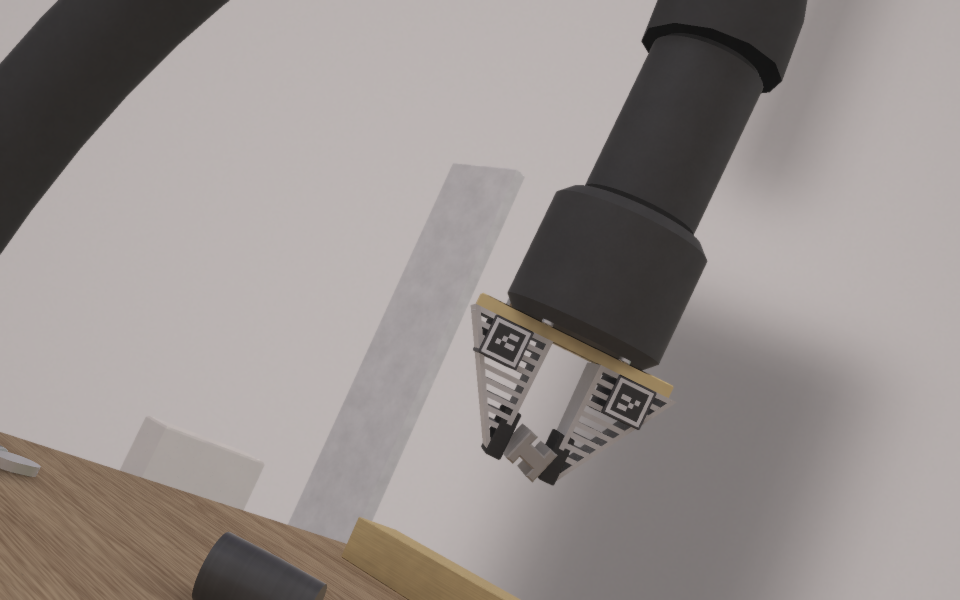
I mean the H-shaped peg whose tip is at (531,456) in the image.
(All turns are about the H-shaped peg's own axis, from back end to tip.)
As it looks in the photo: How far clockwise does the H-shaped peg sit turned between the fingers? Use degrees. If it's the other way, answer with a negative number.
+18
